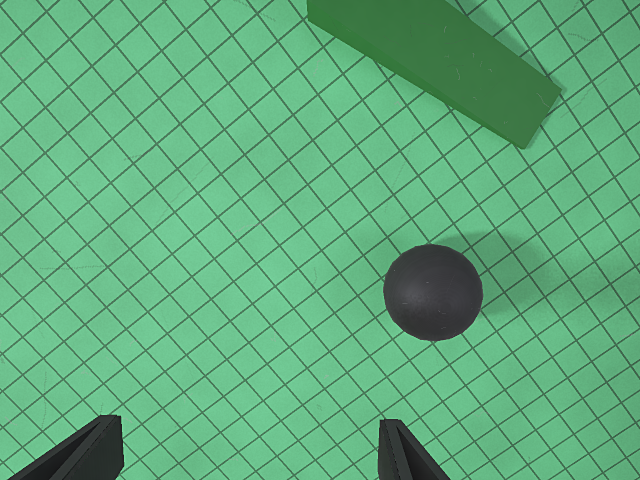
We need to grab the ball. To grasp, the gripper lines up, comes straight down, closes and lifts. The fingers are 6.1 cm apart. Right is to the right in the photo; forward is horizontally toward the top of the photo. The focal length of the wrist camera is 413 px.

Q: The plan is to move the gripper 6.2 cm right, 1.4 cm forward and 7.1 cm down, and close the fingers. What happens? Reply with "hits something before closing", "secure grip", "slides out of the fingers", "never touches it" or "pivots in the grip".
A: secure grip
